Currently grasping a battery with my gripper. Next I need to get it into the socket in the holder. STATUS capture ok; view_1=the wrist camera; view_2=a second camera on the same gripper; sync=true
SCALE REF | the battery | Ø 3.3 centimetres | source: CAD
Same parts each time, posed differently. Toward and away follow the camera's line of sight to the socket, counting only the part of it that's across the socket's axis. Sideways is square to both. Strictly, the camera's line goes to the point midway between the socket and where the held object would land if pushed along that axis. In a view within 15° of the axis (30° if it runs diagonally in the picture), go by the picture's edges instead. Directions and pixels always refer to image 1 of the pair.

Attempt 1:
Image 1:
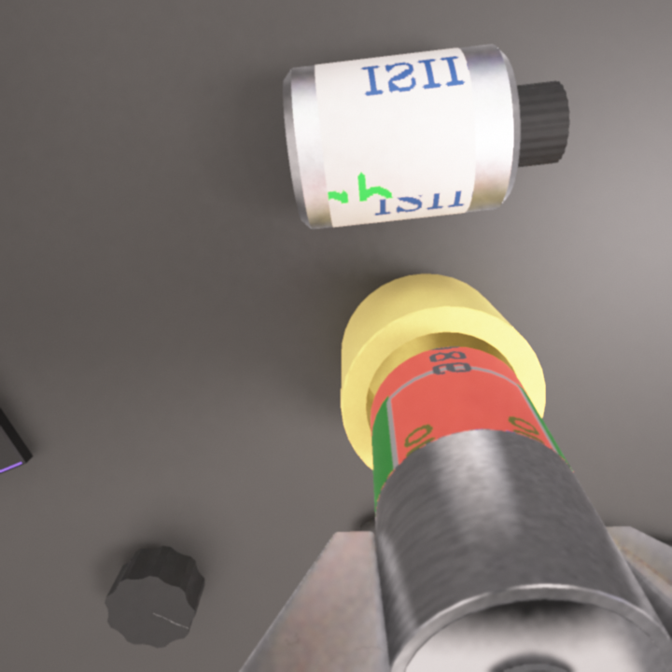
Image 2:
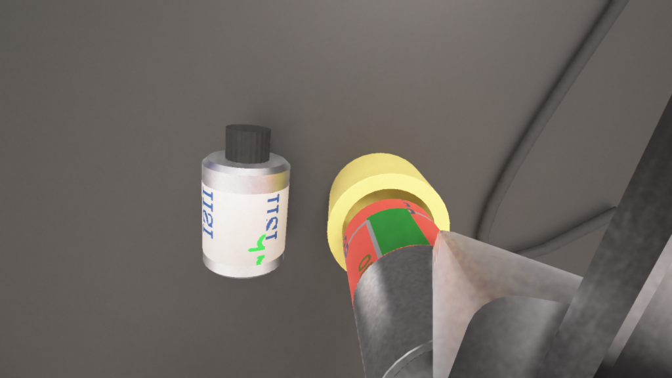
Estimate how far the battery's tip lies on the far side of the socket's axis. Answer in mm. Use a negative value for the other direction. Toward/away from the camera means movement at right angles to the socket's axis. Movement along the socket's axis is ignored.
-1
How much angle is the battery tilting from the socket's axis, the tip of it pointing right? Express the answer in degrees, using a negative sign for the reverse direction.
+2.8
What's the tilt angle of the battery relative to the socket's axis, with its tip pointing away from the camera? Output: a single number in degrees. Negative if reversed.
-3.8

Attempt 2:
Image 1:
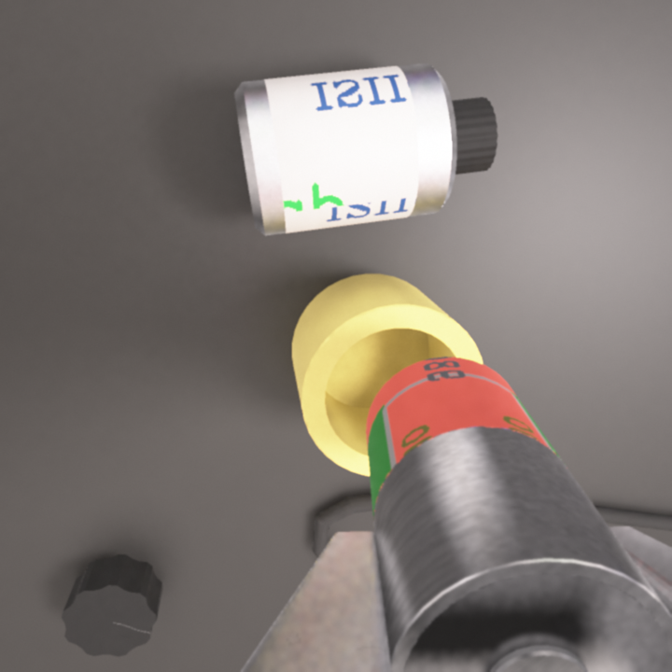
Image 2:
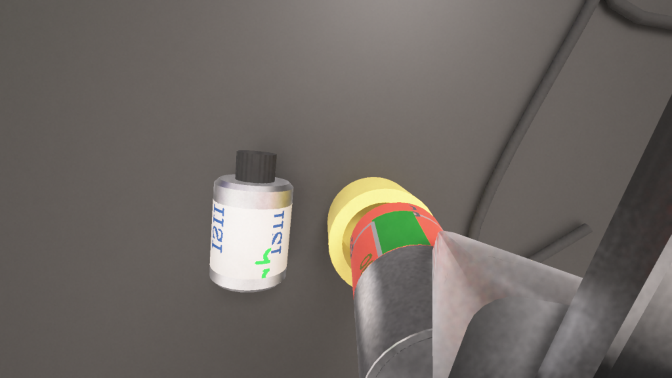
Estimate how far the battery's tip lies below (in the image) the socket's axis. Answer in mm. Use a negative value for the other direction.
0
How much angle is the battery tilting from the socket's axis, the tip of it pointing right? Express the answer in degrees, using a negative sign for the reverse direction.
+8.7
